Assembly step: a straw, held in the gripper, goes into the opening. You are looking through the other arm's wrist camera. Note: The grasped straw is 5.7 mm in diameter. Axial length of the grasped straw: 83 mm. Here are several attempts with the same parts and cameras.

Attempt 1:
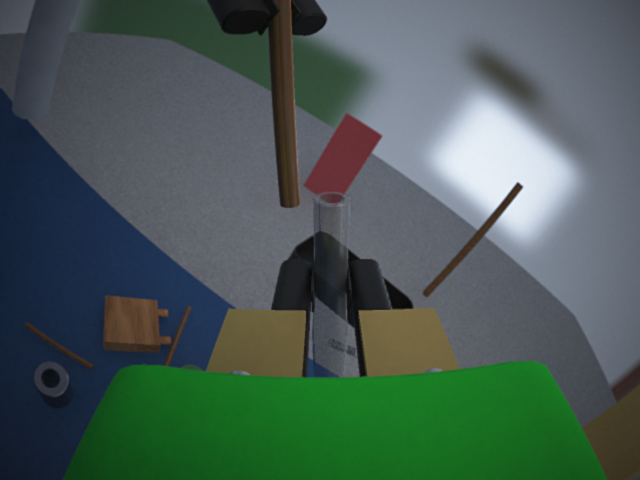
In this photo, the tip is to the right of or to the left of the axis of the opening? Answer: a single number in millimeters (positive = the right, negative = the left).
-11.9
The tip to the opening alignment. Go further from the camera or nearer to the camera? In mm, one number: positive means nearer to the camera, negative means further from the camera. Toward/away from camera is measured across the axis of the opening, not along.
-3.9
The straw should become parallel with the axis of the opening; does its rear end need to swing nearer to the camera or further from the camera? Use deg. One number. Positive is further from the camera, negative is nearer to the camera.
0
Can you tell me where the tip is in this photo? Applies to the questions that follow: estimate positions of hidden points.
(290, 203)
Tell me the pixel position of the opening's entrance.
(331, 198)
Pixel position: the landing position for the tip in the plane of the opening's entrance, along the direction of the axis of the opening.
(290, 204)

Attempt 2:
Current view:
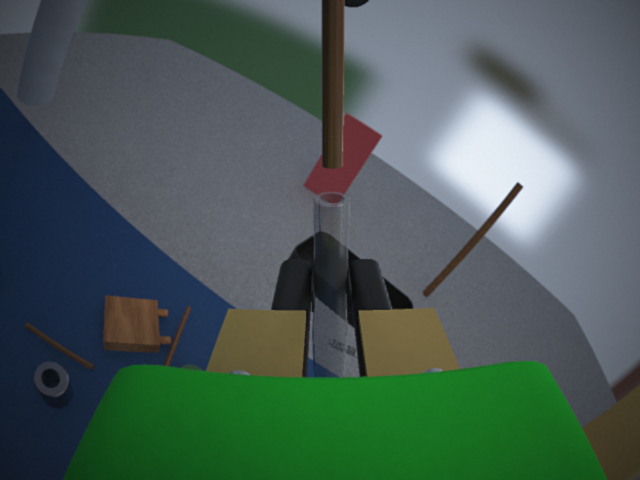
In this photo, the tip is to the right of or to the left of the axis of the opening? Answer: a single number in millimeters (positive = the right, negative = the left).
0.0
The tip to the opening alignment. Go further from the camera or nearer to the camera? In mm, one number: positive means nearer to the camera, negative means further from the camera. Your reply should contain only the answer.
0.0
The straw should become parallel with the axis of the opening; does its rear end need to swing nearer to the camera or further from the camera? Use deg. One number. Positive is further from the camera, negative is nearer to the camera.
0
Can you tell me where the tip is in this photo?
(332, 165)
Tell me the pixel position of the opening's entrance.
(331, 198)
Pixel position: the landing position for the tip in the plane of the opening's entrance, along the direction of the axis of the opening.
(331, 198)

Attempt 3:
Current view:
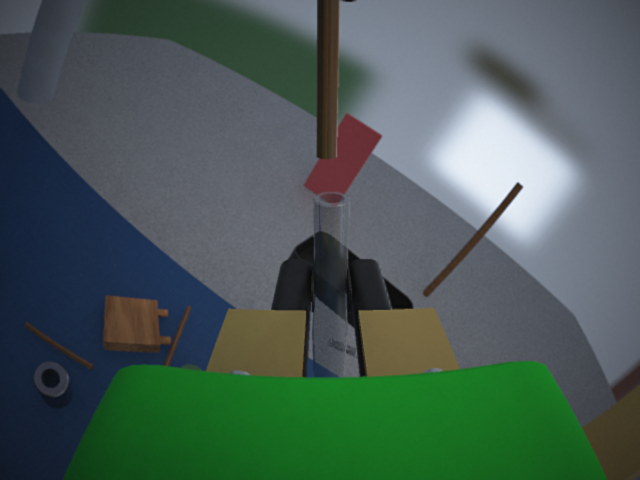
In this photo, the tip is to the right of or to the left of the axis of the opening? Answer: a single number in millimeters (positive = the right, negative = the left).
-1.6
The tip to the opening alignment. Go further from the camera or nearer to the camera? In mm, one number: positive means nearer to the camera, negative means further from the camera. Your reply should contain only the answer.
1.2
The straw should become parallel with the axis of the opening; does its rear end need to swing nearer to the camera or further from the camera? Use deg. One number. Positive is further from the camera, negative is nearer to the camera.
-1
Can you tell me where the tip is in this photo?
(326, 156)
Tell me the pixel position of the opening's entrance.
(331, 198)
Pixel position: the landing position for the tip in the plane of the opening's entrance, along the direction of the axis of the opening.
(326, 196)

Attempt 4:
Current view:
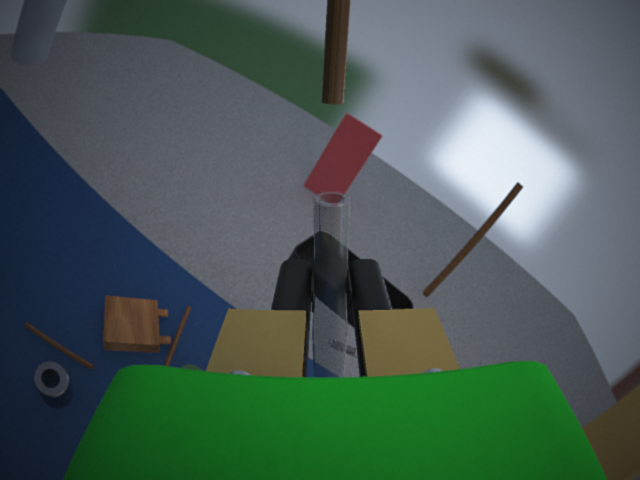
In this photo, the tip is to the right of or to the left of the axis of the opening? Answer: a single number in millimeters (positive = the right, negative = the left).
-0.1
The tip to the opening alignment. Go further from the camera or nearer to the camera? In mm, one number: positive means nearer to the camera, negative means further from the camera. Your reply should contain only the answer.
-0.2
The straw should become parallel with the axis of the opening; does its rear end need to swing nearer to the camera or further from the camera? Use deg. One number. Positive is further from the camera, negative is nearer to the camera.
5
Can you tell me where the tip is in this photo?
(332, 102)
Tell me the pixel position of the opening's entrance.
(331, 198)
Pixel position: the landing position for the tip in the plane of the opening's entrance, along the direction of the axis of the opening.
(331, 198)

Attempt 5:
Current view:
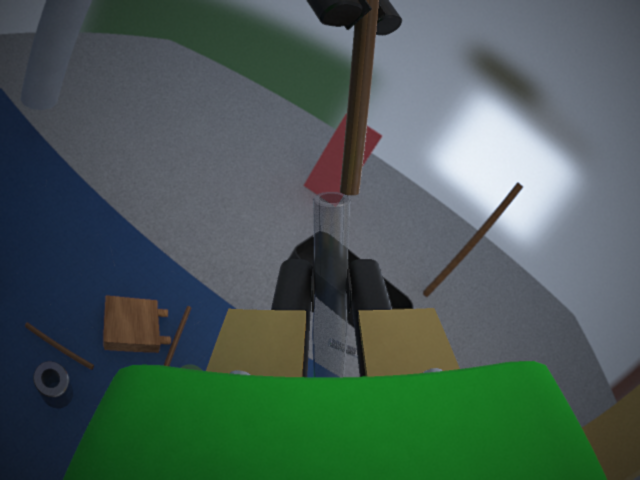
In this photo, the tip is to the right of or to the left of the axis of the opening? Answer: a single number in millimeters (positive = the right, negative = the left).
5.1
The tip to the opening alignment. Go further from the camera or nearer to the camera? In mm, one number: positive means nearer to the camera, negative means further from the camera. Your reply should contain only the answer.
0.9
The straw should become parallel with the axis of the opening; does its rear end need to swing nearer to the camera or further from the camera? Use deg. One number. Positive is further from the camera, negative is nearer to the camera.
0
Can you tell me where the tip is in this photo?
(349, 191)
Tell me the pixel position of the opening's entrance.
(331, 198)
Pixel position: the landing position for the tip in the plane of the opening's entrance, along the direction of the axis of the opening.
(349, 197)

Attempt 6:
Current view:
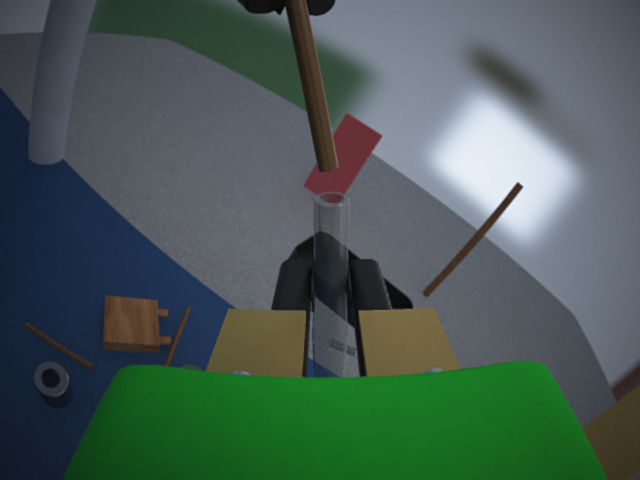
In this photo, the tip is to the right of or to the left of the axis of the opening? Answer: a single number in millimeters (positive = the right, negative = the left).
-1.1
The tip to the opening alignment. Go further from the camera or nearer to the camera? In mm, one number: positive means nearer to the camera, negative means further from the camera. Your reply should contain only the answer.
0.9
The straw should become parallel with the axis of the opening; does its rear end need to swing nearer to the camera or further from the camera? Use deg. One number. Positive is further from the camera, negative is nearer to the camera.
-4
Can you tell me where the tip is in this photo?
(328, 169)
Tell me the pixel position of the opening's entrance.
(331, 198)
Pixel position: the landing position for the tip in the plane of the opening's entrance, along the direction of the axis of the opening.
(328, 196)

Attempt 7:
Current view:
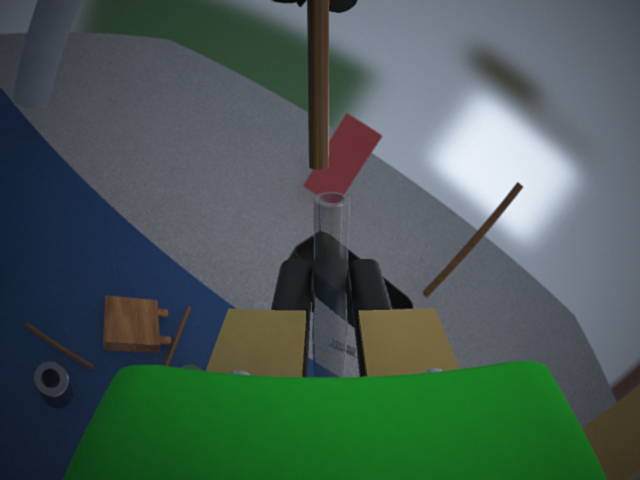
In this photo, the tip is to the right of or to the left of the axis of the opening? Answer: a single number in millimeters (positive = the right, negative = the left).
-3.8
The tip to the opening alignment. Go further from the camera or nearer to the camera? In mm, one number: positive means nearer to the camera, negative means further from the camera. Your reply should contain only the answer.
2.9
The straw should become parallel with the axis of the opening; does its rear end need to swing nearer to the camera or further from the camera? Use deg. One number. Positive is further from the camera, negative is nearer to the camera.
0
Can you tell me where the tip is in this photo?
(318, 166)
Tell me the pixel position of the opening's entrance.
(331, 198)
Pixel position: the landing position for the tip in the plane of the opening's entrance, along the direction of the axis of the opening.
(318, 194)

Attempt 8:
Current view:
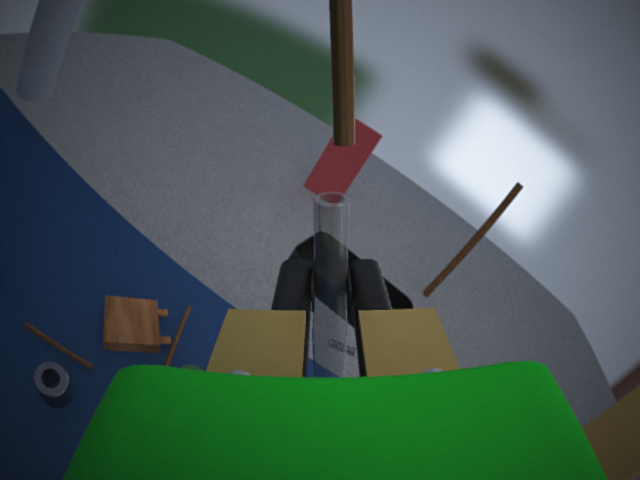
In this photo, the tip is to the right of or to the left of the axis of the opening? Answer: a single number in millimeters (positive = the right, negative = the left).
3.2
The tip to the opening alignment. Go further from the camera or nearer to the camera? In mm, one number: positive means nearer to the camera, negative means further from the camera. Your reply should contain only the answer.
-2.3
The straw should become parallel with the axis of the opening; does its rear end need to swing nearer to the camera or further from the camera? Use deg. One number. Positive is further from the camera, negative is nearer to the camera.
-1
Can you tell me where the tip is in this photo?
(344, 144)
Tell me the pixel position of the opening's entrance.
(331, 198)
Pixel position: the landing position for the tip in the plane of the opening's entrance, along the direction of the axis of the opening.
(342, 201)
